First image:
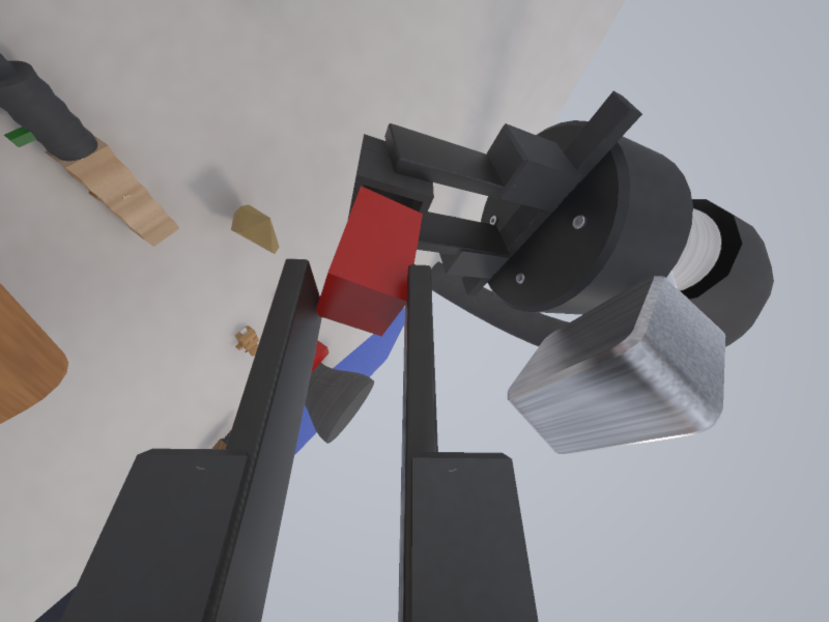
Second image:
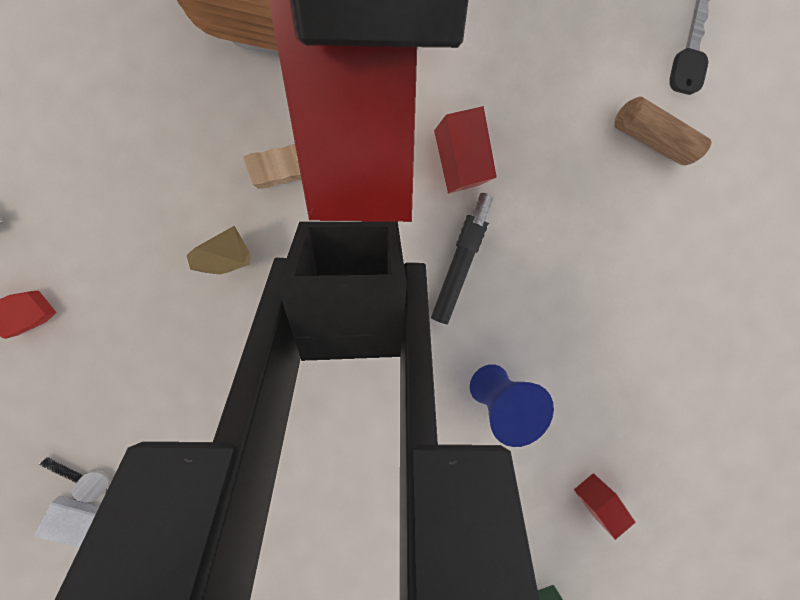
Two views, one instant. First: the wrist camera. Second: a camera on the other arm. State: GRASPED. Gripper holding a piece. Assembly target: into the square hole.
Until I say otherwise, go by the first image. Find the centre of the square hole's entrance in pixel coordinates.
(386, 217)

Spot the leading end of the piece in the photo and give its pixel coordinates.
(382, 224)

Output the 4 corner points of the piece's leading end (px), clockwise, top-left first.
(360, 185), (422, 214), (399, 254), (345, 233)

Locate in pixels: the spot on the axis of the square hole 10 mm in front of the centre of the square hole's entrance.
(384, 238)

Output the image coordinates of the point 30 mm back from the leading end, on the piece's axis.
(359, 304)

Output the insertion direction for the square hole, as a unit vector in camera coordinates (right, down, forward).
[0.00, -0.82, 0.57]

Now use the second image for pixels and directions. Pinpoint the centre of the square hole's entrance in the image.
(346, 248)

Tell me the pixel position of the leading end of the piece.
(365, 204)

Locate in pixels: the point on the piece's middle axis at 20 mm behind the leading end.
(358, 80)

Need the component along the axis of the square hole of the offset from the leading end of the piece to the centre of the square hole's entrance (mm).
9.0 mm

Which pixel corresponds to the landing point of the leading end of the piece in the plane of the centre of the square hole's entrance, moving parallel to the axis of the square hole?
(367, 243)

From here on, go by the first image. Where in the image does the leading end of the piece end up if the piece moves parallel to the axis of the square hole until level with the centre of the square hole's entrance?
(383, 204)

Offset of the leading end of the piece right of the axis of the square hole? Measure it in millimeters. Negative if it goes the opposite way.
-1.3

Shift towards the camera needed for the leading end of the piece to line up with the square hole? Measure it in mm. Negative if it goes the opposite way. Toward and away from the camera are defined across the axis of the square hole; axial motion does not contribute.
-4.8

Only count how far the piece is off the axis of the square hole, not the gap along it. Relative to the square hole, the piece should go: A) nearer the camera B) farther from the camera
B

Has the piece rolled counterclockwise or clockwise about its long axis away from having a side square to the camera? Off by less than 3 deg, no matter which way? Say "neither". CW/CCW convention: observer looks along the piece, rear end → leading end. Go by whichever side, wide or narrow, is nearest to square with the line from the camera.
clockwise

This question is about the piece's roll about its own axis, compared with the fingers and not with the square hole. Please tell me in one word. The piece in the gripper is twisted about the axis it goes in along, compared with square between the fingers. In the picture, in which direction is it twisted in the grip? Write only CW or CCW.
CW

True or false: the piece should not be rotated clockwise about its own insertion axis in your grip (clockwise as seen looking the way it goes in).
True

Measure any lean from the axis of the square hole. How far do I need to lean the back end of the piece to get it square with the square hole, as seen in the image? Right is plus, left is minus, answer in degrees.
7.0°

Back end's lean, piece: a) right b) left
b

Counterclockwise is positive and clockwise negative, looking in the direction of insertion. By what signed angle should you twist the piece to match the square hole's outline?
+5.5°

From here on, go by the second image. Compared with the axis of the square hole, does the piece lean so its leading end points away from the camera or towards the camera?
towards

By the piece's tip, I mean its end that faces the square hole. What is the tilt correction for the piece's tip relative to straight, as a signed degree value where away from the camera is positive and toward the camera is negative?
+7.0°
